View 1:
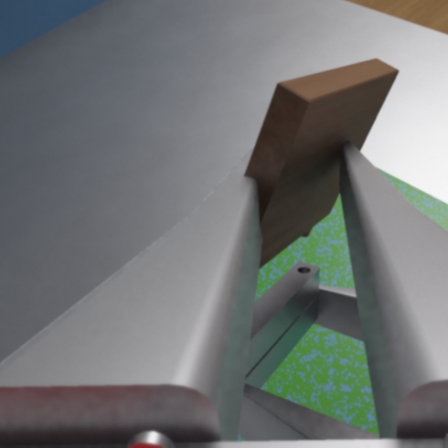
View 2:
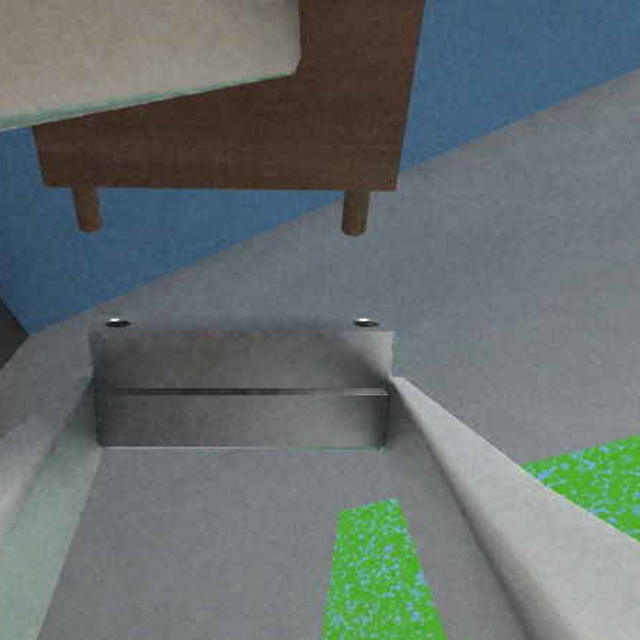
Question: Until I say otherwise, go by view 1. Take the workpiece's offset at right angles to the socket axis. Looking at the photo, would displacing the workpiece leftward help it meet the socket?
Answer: No
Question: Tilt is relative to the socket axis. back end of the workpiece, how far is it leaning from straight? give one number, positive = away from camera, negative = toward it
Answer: -12°
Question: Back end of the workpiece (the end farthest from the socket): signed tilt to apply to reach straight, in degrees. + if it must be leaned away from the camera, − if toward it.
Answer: 12°
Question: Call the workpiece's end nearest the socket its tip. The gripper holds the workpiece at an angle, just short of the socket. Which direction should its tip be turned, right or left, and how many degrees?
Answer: Right, 18 degrees
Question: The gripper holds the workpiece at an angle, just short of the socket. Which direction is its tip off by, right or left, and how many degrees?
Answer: Left, 18 degrees
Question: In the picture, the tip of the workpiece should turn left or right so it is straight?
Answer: right
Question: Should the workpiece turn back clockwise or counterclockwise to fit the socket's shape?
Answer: counterclockwise
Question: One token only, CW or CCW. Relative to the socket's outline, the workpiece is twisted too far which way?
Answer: CW
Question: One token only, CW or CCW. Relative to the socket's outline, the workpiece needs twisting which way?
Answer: CCW
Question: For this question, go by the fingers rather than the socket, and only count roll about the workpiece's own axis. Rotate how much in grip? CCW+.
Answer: +32°
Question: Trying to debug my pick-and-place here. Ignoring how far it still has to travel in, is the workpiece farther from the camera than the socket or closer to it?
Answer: Closer
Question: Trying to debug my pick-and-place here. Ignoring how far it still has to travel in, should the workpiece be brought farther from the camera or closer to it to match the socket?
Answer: Farther
